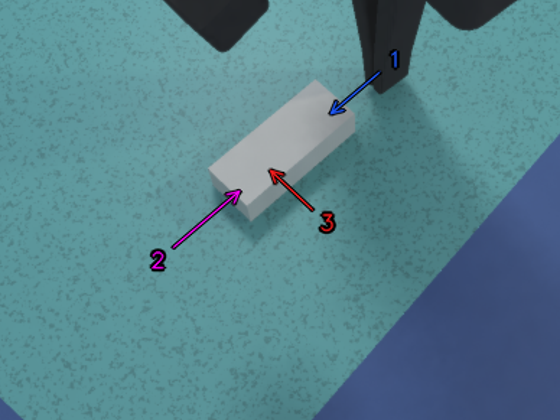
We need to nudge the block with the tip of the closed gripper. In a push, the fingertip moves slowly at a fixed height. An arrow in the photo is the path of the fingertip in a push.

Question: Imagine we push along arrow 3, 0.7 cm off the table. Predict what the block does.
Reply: It slides, and turns clockwise by about 20° (seen from above).
